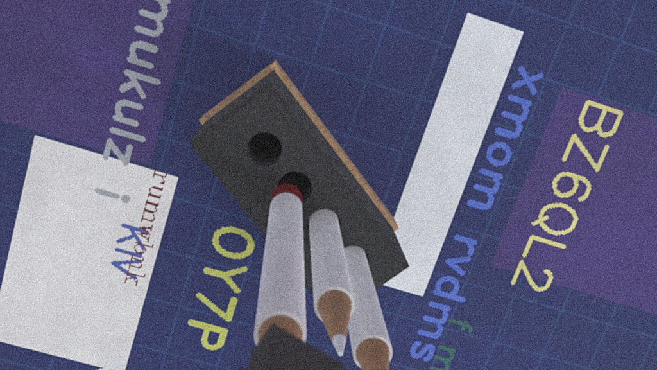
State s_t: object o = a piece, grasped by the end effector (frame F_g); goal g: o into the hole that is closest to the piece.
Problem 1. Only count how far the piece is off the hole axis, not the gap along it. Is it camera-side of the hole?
No.

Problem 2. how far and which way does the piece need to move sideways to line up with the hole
3.1 mm right
